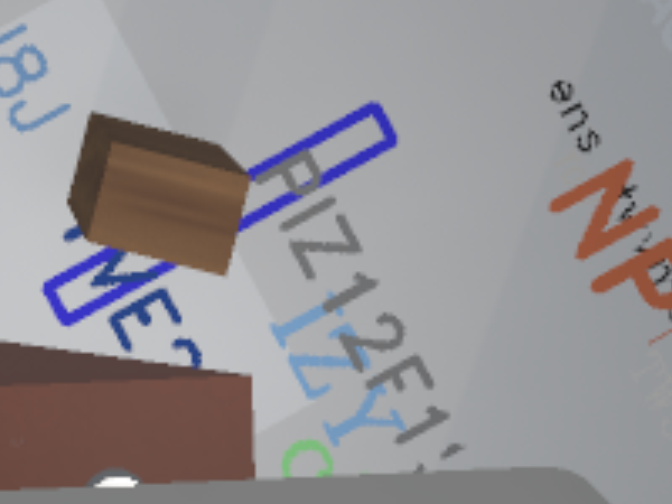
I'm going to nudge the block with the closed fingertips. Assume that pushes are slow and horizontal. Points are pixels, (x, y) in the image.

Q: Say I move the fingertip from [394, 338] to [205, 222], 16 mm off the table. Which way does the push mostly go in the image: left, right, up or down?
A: left

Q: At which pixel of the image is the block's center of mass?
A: [155, 190]

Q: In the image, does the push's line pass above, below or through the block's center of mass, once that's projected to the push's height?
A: Through it

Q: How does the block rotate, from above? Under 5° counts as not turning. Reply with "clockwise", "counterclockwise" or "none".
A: none
